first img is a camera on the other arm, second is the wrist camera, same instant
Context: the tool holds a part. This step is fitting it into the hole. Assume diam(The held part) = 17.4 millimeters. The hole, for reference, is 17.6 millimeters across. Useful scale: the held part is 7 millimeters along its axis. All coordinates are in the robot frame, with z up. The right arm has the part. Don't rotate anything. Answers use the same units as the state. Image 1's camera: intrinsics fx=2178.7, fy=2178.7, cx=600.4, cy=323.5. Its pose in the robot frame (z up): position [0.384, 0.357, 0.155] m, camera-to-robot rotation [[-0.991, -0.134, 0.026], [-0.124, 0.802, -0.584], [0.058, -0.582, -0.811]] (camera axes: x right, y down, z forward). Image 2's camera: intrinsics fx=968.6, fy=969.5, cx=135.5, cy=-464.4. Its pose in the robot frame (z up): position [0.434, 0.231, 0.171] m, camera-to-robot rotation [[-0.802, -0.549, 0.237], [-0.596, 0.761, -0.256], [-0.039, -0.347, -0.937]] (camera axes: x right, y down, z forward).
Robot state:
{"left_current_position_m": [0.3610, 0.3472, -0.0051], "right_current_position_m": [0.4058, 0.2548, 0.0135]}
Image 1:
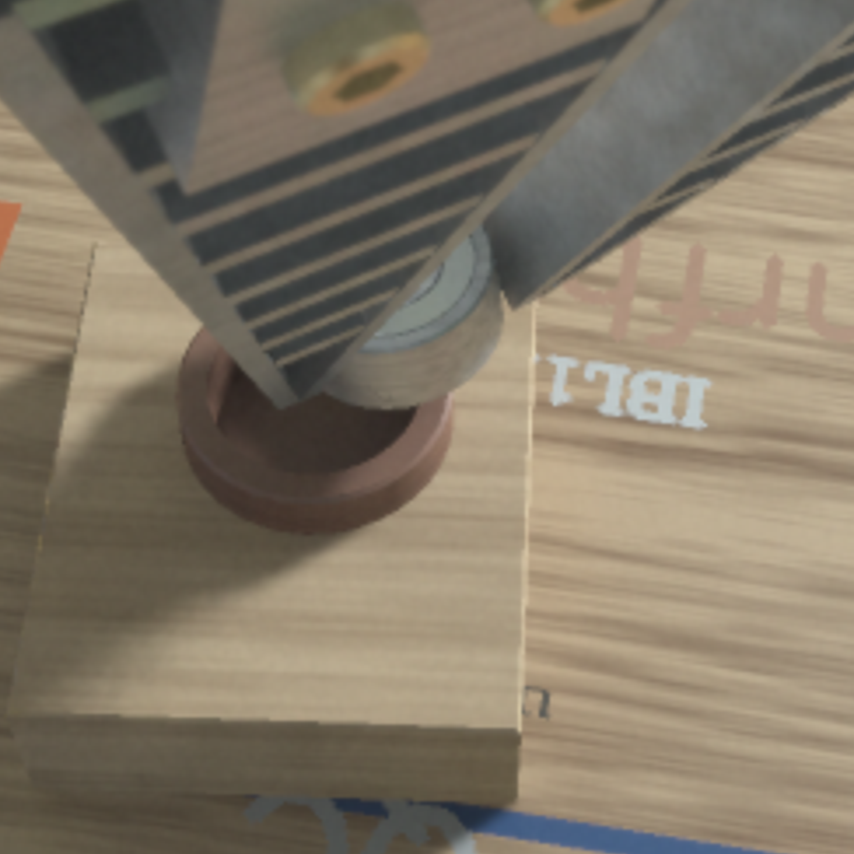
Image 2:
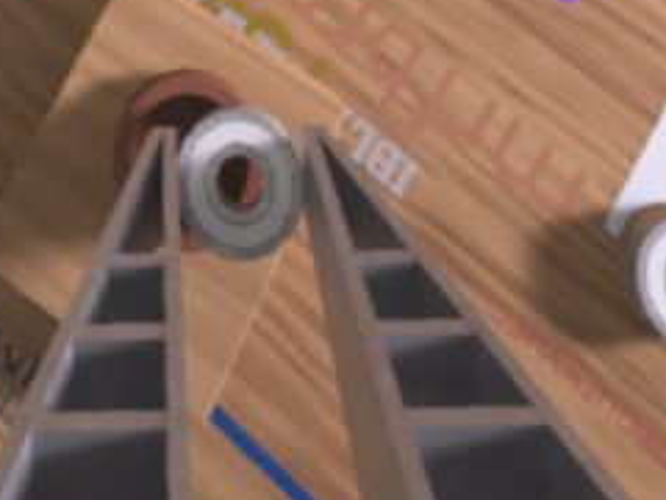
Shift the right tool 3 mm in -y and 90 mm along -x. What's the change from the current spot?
[-0.0900, -0.0030, 0.0000]
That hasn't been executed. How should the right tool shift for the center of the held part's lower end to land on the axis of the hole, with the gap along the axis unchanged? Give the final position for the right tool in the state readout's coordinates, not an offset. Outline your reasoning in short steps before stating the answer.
Now at [0.4058, 0.2548, 0.0135]
Move by [0.0062, 0.0038, 0.0000]
x: 0.4058 + 0.0062 = 0.4120
y: 0.2548 + 0.0038 = 0.2586
z: 0.0135 + 0.0000 = 0.0135
Final answer: [0.4120, 0.2586, 0.0135]
